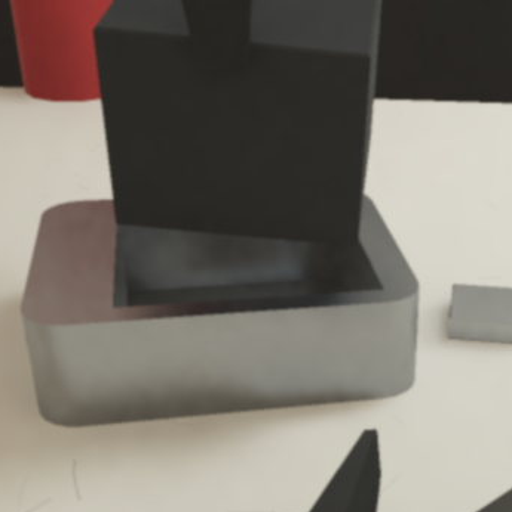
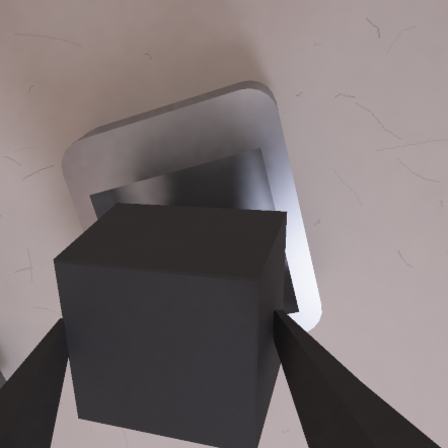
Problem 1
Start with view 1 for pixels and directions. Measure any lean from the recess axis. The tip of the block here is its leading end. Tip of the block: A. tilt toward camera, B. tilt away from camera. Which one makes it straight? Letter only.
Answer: A
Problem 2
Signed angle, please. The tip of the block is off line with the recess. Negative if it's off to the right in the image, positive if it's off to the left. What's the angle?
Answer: 2°
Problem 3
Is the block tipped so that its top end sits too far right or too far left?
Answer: right
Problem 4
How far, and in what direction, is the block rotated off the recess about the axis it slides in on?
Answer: 14 degrees clockwise
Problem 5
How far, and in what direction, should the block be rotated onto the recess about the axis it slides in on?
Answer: 14 degrees counterclockwise
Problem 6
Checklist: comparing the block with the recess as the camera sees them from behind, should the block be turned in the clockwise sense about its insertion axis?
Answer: No
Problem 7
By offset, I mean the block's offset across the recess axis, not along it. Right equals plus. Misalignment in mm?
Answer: 5 mm
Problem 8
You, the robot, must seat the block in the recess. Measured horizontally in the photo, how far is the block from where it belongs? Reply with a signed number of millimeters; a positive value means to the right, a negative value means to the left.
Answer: +5 mm
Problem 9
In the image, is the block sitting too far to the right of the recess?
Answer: Yes
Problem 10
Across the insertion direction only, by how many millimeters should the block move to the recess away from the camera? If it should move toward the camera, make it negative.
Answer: -3 mm
